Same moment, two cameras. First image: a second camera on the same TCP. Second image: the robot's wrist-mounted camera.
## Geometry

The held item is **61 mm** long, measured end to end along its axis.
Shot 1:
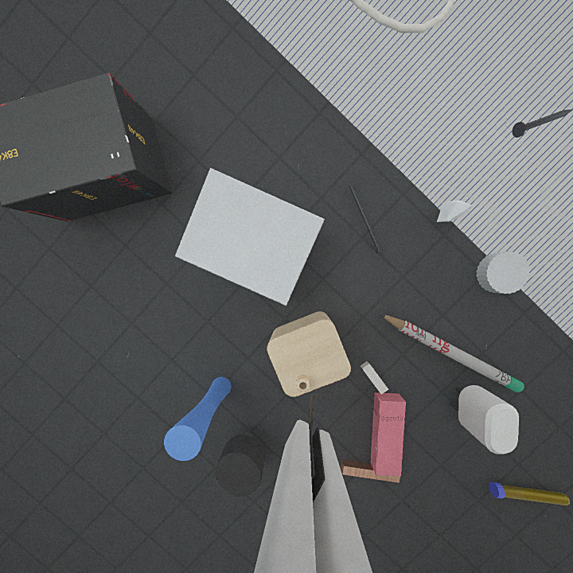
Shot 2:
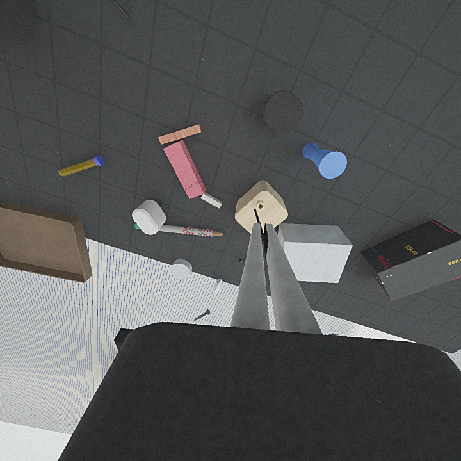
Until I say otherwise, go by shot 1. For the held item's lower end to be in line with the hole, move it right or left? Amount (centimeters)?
left, 0.6 cm

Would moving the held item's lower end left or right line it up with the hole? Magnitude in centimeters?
left, 0.6 cm

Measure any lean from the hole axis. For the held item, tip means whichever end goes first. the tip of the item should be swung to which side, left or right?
left

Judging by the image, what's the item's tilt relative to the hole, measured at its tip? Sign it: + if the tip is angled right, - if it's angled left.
5°

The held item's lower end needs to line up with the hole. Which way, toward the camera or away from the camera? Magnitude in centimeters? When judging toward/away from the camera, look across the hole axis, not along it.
toward, 0.3 cm

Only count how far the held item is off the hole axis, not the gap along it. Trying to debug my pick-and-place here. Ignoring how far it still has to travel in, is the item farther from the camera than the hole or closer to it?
Farther

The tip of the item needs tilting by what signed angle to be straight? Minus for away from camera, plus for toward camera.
+2°

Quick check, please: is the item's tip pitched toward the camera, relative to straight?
No

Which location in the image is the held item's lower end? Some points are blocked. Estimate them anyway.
[312, 393]

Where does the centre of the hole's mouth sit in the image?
[303, 385]

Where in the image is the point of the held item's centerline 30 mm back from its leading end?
[310, 417]

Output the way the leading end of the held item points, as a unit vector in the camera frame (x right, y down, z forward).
[0.12, -0.04, 0.99]

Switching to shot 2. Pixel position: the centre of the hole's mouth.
[260, 206]

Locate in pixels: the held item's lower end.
[254, 208]

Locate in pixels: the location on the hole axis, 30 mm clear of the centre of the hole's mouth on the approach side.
[261, 218]

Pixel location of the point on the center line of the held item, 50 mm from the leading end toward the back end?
[261, 231]

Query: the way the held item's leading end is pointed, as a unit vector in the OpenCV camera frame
[-0.04, -0.52, 0.85]

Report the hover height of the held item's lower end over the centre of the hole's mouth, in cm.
0.6 cm

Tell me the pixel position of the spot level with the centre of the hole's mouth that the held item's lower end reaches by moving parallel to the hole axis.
[254, 206]

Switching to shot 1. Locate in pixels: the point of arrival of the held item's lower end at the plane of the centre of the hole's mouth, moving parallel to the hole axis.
[312, 389]

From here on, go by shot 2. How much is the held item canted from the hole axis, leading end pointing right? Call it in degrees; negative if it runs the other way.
-6
